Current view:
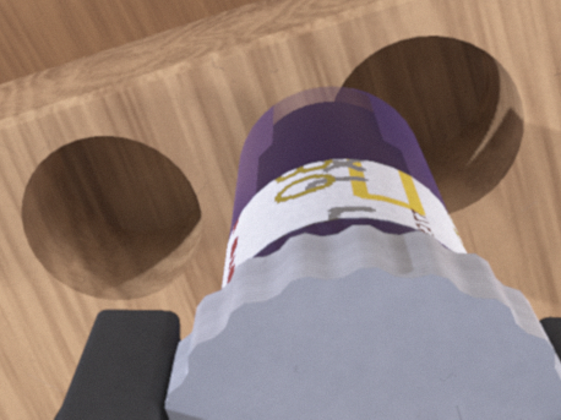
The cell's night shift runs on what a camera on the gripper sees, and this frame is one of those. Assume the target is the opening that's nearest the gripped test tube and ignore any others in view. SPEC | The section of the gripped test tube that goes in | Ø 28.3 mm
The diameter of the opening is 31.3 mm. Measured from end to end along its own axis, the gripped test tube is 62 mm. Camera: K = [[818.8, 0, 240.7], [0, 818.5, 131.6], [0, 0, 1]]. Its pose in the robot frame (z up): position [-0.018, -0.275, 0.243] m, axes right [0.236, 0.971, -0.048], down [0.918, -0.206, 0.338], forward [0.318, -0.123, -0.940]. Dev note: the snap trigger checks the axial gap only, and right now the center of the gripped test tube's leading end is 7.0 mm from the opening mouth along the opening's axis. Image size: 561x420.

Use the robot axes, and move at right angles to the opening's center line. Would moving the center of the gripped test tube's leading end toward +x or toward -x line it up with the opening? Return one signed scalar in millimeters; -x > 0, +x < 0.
+0.7
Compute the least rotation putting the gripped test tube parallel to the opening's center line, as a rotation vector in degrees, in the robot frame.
[0, 0, 0]
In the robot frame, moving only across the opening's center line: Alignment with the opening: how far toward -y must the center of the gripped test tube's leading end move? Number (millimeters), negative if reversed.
-16.3
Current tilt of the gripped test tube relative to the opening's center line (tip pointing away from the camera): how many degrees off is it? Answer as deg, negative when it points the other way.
0
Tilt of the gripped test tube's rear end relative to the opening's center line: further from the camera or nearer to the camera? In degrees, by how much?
0 deg
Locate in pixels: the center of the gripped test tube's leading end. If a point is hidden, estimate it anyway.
(329, 171)
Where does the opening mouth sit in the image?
(425, 130)
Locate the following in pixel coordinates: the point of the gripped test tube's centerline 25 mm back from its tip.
(339, 246)
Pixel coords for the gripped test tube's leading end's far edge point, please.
(352, 240)
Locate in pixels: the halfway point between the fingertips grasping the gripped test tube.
(353, 358)
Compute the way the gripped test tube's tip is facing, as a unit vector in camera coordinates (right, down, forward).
[0.05, -0.34, 0.94]
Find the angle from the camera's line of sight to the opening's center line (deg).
22
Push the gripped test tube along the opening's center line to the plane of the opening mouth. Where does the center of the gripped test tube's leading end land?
(327, 154)
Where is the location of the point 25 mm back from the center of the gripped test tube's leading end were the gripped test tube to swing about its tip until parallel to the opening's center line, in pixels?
(339, 246)
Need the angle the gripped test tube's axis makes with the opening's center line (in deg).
0
